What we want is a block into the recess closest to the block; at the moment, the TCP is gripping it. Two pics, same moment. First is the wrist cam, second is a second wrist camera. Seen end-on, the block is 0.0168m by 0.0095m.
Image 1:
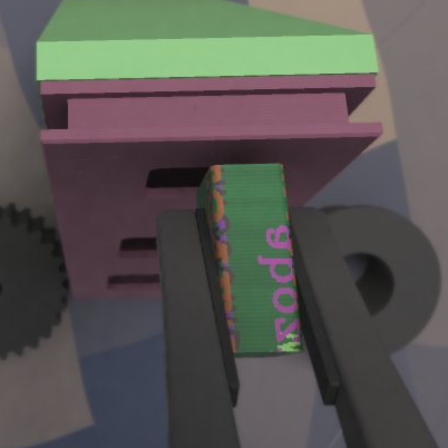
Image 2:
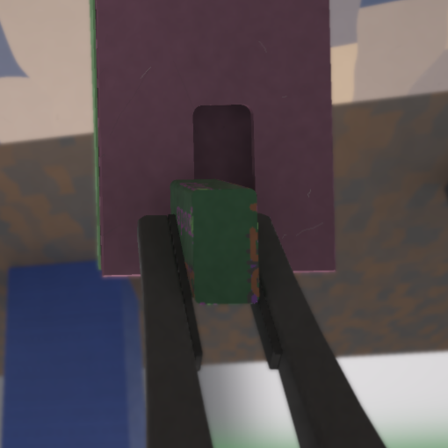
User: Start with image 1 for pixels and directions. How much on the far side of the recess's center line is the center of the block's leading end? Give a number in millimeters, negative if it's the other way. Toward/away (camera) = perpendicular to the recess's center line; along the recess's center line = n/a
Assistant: -11.7
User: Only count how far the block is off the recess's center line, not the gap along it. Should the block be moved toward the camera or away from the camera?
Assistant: away from the camera
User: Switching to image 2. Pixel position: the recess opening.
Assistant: (224, 154)
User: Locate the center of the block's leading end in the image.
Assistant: (197, 225)
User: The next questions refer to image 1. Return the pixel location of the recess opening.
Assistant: (182, 184)
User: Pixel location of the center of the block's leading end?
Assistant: (236, 180)
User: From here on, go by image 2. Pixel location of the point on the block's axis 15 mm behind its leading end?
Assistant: (214, 238)
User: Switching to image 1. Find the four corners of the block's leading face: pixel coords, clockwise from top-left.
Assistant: (210, 164), (284, 163), (258, 193), (194, 195)
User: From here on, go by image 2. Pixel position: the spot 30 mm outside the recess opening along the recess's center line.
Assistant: (272, 159)
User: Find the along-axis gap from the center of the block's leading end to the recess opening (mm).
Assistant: 2.9
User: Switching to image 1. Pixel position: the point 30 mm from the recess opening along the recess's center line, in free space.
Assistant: (195, 389)
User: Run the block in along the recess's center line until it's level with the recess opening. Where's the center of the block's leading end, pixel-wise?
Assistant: (234, 159)
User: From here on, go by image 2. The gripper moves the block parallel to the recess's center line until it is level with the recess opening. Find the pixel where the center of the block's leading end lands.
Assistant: (194, 223)
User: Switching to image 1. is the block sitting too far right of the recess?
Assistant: yes
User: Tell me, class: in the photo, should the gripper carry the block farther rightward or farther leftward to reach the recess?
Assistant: It should carry it farther leftward.
